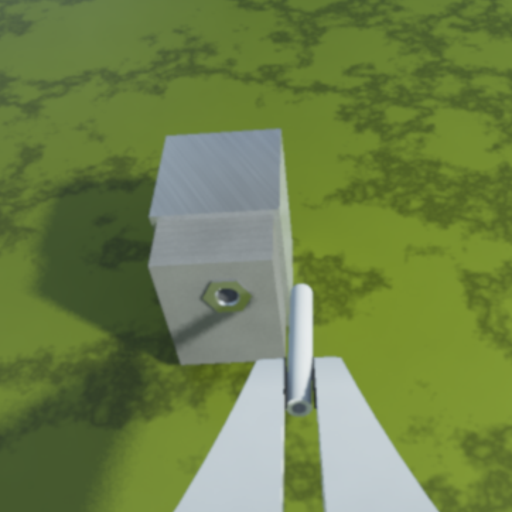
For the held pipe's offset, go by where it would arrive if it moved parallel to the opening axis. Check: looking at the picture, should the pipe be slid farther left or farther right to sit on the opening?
Farther left

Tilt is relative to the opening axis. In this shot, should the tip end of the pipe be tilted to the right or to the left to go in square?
It should be tilted to the left.

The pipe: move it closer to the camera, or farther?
Farther

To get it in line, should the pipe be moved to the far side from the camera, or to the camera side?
To the far side from the camera, 17 mm.

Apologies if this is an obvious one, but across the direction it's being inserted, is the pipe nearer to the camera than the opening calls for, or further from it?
nearer

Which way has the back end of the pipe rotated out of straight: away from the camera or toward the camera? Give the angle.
Toward the camera, 9°

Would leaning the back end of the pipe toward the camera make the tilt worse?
Yes

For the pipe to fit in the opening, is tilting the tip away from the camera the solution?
No
